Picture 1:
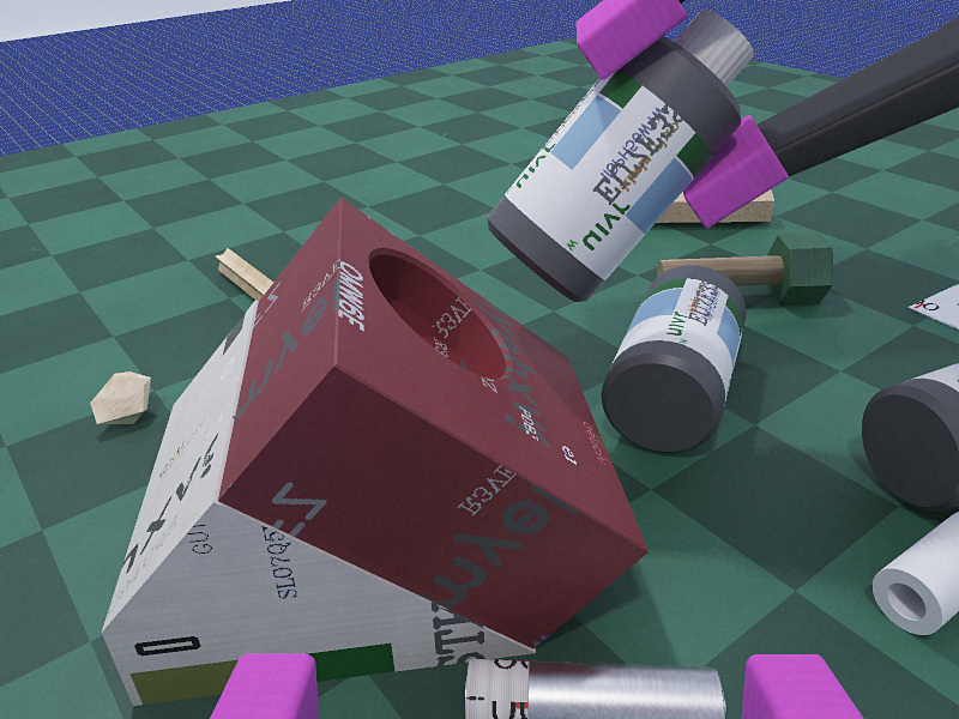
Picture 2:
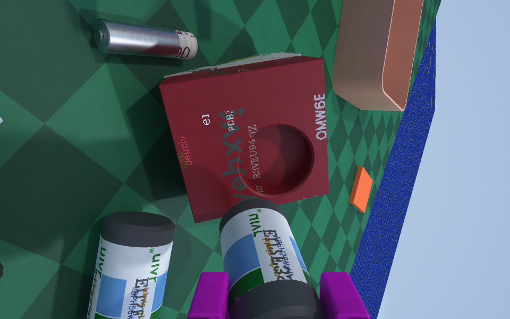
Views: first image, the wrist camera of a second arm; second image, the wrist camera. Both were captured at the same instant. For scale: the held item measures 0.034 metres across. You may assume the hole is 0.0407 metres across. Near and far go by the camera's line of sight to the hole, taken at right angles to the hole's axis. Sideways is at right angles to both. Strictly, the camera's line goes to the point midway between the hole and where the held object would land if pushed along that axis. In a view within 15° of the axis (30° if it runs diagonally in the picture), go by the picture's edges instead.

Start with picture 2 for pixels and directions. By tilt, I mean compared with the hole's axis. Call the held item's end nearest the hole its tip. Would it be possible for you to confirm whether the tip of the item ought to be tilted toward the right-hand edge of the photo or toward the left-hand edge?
It ought to be tilted toward the left-hand edge.
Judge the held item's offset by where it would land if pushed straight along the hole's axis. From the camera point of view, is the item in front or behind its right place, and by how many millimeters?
Behind, 17.7 mm
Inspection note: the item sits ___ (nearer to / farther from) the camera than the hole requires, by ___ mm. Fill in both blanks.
Farther from, 17.7 mm
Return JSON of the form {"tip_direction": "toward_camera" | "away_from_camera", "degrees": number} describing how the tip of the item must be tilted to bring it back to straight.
{"tip_direction": "away_from_camera", "degrees": 8}
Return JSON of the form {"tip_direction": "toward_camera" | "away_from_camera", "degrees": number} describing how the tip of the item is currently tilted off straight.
{"tip_direction": "toward_camera", "degrees": 8}
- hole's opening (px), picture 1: (443, 311)
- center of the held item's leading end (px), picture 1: (532, 264)
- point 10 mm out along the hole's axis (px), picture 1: (470, 281)
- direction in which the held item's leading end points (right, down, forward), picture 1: [-0.63, 0.75, 0.21]
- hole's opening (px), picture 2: (276, 162)
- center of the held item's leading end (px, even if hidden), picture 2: (252, 223)
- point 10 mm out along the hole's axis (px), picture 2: (281, 169)
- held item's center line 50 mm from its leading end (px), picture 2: (275, 313)
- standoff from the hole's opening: 16.0 mm
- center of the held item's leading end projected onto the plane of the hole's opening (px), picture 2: (247, 207)
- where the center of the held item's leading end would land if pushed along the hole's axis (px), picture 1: (492, 307)
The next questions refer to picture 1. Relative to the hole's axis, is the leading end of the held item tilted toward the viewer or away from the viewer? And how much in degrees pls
toward, 8 deg
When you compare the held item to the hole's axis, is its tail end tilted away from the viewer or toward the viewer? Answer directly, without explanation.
away
